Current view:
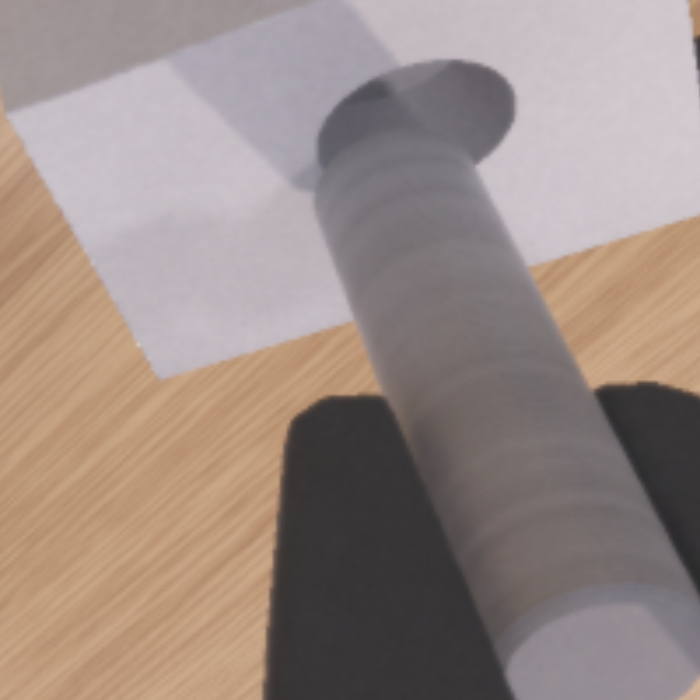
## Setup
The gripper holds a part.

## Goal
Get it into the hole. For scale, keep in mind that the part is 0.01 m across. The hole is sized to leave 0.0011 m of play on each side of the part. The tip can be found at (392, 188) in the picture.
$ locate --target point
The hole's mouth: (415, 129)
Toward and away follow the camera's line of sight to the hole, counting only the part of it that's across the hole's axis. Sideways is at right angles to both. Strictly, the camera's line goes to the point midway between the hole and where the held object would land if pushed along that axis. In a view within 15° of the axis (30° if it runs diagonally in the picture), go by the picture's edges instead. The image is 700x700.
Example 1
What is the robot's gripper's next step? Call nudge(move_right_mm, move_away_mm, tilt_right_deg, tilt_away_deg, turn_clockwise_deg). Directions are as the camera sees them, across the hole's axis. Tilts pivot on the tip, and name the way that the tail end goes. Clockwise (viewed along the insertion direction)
nudge(2.6, -2.8, -2, 14, 0)
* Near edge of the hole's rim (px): (392, 70)
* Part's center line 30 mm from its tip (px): (551, 545)
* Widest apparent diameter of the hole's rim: 207 px
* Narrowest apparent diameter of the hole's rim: 122 px
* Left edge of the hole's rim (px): (319, 164)
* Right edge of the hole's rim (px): (515, 93)
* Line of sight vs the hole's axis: 52°
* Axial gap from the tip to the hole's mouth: 2 mm
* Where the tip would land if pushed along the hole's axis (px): (385, 170)
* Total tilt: 14°
